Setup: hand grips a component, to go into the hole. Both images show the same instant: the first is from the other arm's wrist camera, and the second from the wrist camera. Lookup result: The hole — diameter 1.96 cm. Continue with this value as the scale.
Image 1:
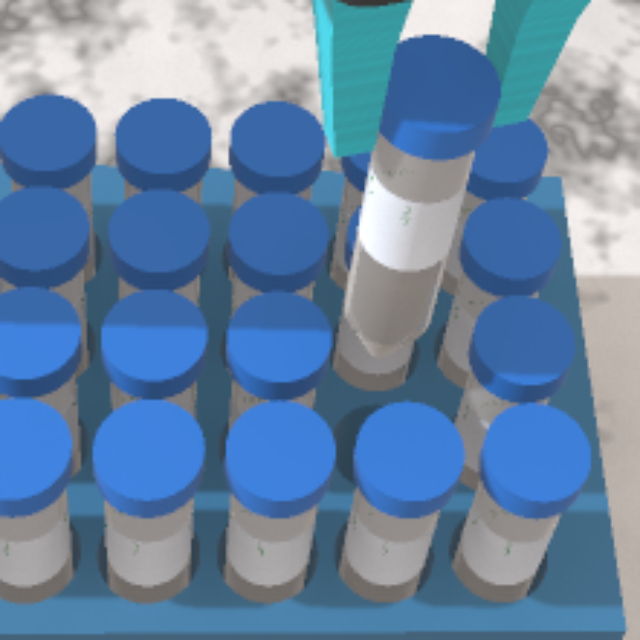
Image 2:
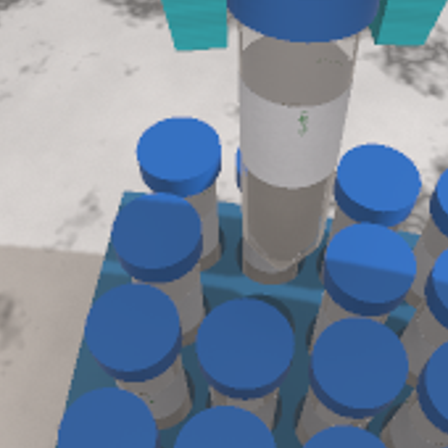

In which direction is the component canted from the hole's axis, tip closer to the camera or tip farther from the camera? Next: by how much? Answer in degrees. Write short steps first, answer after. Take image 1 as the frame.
If it were straight, the component would be seen about 31° from end-on
It's seen about 32° from end-on
Its tail end leans 32 - 31 = 1° farther from the camera, so its tip points closer to the camera
So: 1 degree closer
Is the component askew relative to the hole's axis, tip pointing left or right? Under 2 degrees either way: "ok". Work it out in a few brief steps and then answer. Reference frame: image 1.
Tip at [378, 348]
50 mm back along its center line: [414, 189]
If it were straight, that would be at [411, 190]
The difference has a component of 3.1 px right
At about 6.15 px/mm, that's 3.1 / 6.15 = 0.5 mm
Its tail end leans asin(0.5 / 50) = 1° that way, so its tip points left
So: ok
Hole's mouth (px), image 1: [378, 447]
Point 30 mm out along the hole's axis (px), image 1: [395, 373]
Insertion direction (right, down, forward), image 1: [-0.10, 0.64, 0.76]
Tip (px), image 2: [280, 261]
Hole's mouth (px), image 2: [258, 326]
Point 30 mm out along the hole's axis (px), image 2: [261, 273]
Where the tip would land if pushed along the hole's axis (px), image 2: [272, 331]
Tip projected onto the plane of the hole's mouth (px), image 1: [359, 444]
